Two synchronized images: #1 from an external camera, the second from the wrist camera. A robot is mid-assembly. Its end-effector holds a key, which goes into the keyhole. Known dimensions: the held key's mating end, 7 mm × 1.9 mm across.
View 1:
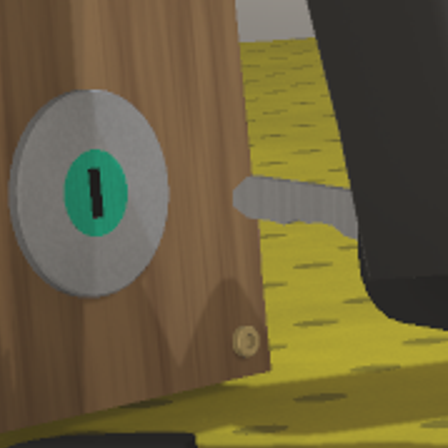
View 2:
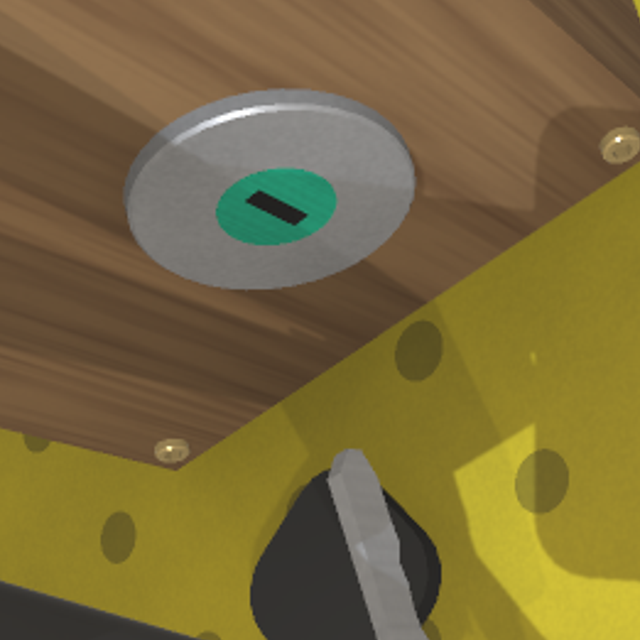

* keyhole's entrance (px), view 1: (95, 193)
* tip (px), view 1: (237, 198)
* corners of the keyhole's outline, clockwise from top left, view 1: (87, 168), (99, 166), (104, 217), (92, 219)
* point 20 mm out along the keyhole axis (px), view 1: (190, 193)
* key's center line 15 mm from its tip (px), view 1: (312, 209)
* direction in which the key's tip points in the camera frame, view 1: [-0.64, -0.02, 0.77]
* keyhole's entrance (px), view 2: (277, 208)
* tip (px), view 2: (348, 453)
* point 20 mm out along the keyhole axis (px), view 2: (321, 370)
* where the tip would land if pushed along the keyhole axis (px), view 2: (281, 210)
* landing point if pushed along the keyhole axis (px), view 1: (95, 197)

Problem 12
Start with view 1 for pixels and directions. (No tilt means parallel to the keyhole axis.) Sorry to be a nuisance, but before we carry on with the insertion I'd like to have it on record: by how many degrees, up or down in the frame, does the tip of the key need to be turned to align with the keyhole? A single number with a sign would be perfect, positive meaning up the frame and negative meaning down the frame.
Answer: -6°

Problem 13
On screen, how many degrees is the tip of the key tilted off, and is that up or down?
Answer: 6°, up
